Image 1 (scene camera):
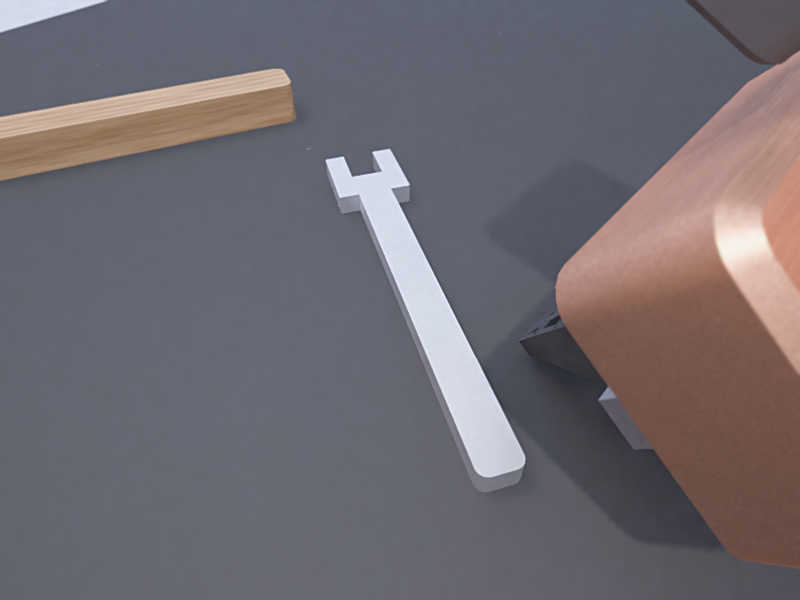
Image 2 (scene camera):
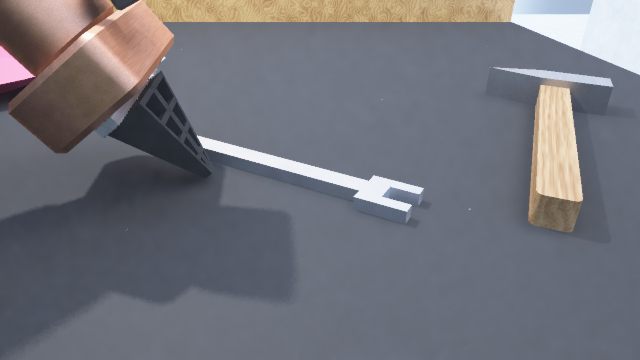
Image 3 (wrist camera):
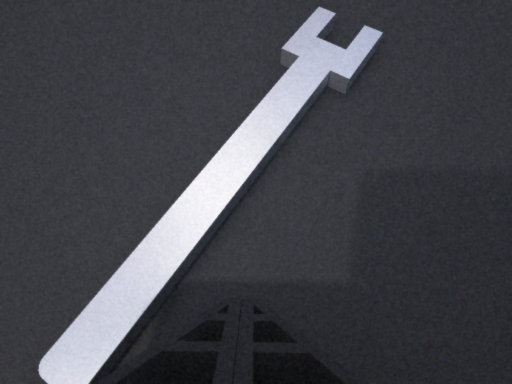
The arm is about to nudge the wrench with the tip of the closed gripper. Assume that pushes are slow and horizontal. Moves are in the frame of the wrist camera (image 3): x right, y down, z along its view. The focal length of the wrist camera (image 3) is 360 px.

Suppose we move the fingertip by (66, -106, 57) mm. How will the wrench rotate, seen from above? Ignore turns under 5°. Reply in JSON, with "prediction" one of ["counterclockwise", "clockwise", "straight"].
{"prediction": "straight"}
